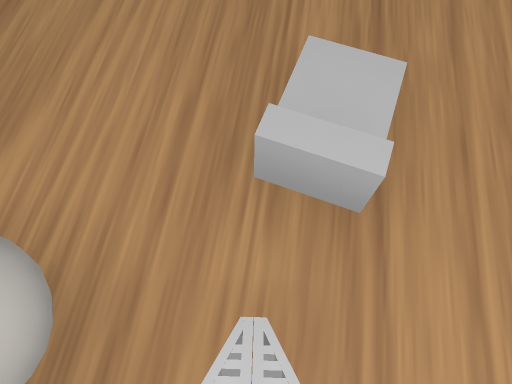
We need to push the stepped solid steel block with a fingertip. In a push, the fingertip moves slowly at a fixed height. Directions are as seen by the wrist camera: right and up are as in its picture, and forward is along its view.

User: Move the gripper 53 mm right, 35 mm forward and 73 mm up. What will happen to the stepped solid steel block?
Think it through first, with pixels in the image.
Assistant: The push goes from (253, 334) to (378, 130).
In the image, it goes mostly up.
The center of mass is at (330, 123). Projected to the push's height, it's at (337, 103).
The push's line passes right of the center of mass.
Pushing up, right of the center of mass, turns it counterclockwise.
Answer: It slides, and turns counterclockwise by about 25° (seen from above).
